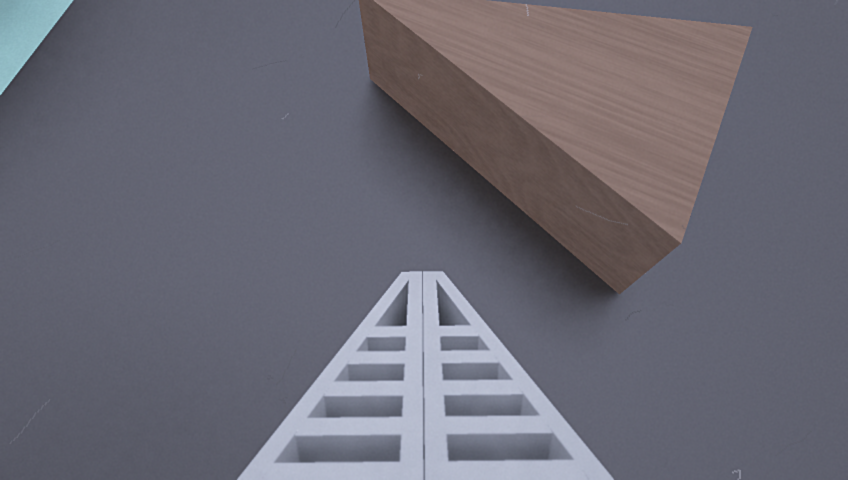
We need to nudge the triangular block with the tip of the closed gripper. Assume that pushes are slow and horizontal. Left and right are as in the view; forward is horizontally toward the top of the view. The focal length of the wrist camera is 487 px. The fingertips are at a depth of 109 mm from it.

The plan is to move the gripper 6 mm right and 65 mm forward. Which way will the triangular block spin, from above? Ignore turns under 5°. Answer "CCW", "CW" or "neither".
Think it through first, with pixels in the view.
The push goes from [422, 292] to [444, 67].
In the view, it goes mostly up.
The center of mass is at [567, 118].
The push's line passes left of the center of mass.
Pushing up, left of the center of mass, turns it clockwise.
Answer: CW

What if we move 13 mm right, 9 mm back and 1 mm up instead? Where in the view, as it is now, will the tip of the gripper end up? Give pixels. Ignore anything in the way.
[484, 331]

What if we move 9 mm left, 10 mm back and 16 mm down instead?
[384, 352]

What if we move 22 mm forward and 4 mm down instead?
[422, 214]

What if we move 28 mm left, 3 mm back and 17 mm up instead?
[271, 281]
